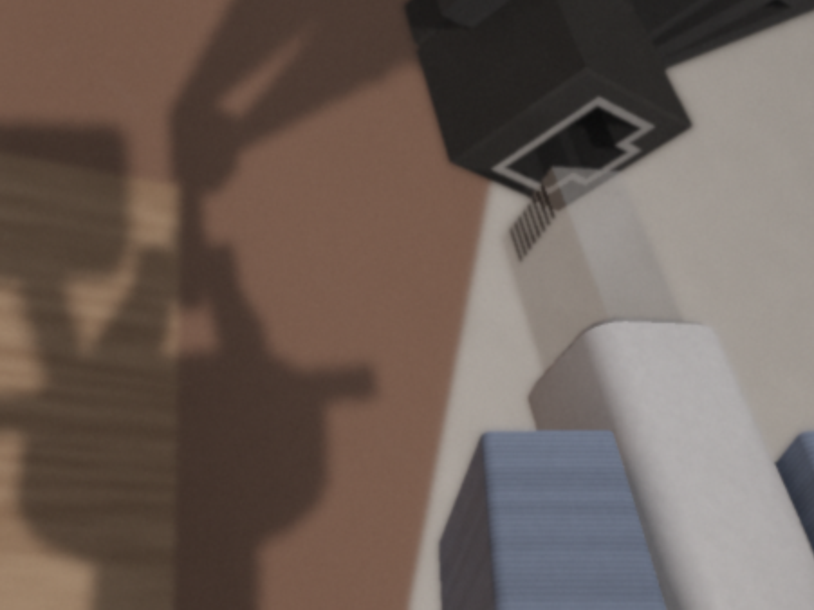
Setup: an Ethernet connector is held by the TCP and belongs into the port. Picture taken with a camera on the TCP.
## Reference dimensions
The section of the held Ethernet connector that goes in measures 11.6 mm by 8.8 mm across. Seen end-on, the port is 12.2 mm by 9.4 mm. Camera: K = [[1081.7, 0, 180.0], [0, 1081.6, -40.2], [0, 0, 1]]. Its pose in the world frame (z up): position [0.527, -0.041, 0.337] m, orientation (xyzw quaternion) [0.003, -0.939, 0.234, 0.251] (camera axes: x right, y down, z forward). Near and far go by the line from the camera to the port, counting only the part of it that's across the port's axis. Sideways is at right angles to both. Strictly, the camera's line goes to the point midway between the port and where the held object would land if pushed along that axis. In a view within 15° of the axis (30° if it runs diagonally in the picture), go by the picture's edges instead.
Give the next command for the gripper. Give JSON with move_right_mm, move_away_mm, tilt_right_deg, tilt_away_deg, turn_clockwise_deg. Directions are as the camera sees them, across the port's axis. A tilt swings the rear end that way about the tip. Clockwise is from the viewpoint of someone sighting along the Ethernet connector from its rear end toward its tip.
{"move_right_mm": 3.2, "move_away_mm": 8.1, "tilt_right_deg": 0, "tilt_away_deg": 0, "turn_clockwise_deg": 25}
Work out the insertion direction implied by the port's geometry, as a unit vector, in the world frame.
[-0.20, -0.94, -0.28]
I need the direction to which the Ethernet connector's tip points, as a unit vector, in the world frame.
[-0.20, -0.94, -0.28]
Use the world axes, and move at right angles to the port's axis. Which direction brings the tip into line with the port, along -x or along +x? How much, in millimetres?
-x, 8.1 mm
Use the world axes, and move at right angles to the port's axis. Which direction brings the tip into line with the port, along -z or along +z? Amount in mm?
-z, 2.2 mm
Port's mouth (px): (571, 147)
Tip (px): (557, 204)
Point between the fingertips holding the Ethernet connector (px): (664, 493)
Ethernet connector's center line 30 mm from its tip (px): (689, 560)
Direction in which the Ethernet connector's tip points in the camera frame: [-0.07, -0.69, 0.72]
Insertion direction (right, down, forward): [-0.07, -0.69, 0.72]
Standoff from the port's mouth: 10.3 mm
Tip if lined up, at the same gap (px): (606, 235)
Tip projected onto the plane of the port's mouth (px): (524, 115)
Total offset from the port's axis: 8.7 mm
